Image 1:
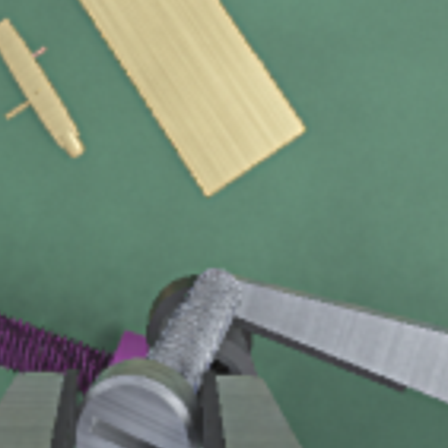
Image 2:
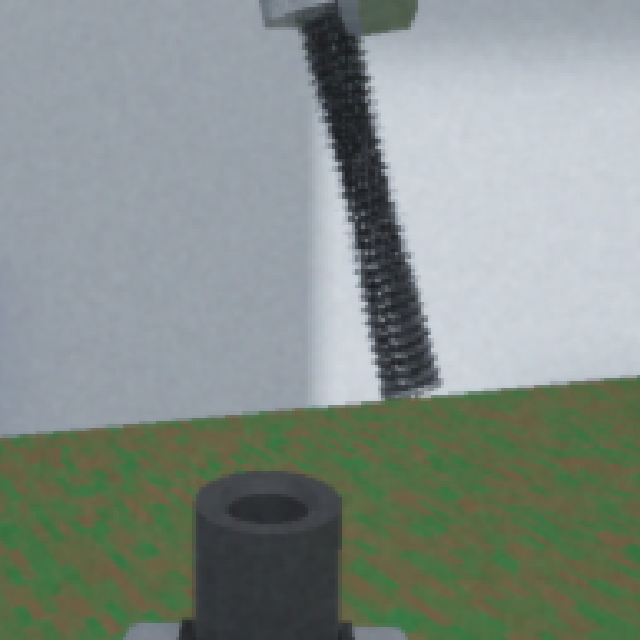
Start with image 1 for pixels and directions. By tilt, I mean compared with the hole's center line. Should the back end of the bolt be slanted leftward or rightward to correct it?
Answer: It should be slanted rightward.
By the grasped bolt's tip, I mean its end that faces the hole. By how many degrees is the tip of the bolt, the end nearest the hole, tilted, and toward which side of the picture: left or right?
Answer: 15° to the right
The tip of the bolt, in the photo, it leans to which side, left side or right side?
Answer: right
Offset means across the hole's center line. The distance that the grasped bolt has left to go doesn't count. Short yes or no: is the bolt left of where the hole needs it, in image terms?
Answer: No
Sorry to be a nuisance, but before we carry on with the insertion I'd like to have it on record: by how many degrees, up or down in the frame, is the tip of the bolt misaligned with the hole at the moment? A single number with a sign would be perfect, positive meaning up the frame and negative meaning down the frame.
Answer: +9°
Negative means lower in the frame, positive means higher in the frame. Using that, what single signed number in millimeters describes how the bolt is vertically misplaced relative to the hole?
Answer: +13.1 mm
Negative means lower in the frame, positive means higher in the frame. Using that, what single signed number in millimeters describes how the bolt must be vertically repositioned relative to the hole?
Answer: -13.1 mm
